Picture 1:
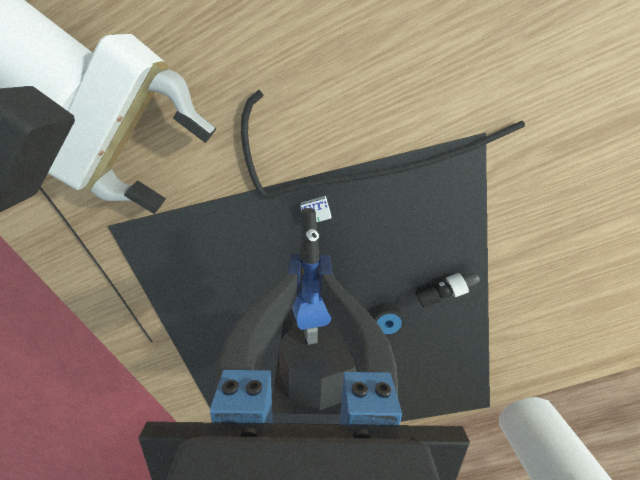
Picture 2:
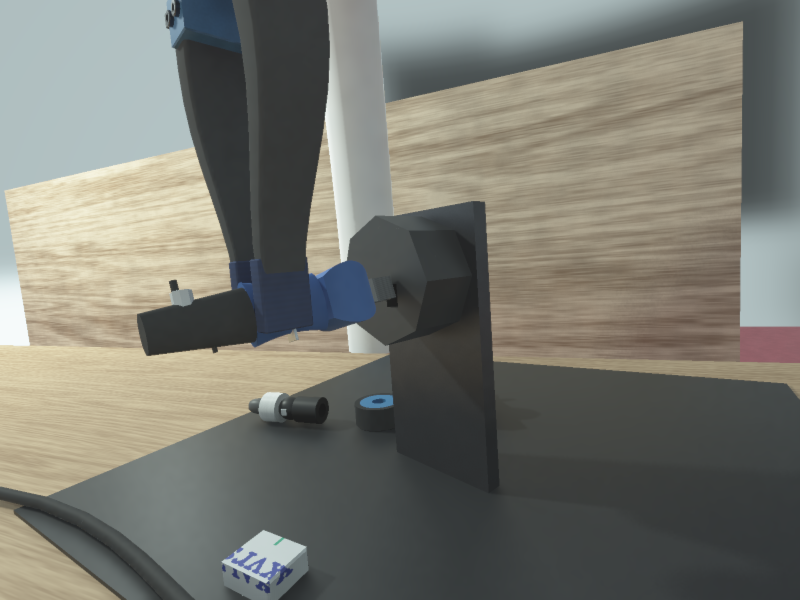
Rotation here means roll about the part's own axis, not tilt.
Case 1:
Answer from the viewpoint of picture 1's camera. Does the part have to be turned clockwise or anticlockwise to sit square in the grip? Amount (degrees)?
Clockwise, 14°
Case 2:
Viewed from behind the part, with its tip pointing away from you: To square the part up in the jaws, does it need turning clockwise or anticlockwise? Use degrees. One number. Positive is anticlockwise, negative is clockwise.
-14
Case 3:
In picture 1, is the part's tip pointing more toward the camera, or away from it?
Away
